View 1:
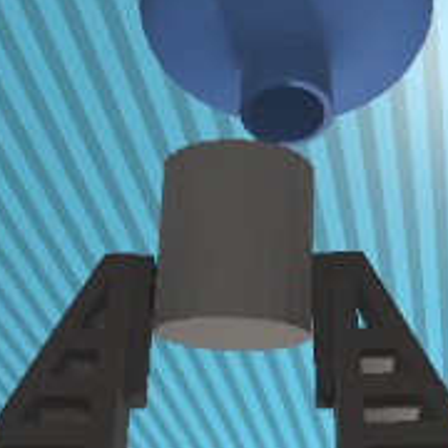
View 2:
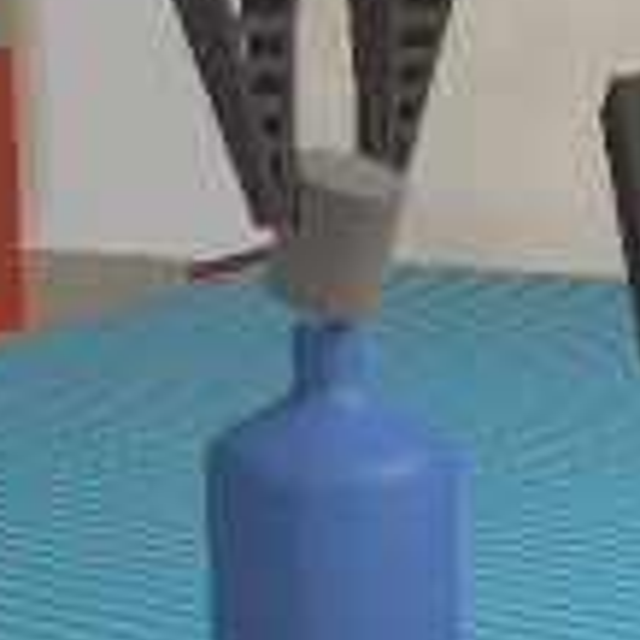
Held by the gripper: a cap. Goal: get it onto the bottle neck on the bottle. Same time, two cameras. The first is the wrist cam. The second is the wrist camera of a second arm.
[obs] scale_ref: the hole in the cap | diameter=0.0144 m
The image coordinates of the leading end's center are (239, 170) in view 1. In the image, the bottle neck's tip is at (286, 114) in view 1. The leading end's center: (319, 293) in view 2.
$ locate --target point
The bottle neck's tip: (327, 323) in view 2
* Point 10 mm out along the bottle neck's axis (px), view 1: (286, 167)
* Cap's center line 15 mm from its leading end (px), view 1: (234, 278)
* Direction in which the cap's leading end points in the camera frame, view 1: [0.01, -0.97, 0.23]
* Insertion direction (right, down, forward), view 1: [-0.03, -0.83, 0.56]
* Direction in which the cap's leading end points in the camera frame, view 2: [-0.22, 0.90, 0.37]
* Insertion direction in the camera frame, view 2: [0.03, 0.99, 0.12]
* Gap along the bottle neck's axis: 6.7 mm
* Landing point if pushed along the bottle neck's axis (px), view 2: (320, 331)
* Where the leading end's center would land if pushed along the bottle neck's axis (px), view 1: (240, 135)

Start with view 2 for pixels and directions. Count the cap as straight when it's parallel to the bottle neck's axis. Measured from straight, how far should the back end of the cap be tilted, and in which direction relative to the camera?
15°, away from the camera

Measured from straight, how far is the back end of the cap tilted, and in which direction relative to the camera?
15°, toward the camera

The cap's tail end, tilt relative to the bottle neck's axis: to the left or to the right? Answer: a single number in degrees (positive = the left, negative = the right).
-15

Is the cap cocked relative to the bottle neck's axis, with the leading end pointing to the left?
Yes

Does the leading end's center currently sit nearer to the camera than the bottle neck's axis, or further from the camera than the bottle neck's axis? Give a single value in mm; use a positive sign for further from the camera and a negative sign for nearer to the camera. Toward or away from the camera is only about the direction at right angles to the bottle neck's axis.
-7.3

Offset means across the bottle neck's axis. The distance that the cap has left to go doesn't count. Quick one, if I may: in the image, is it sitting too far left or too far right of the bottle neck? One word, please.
left

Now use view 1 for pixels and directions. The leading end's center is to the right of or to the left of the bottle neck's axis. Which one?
Left
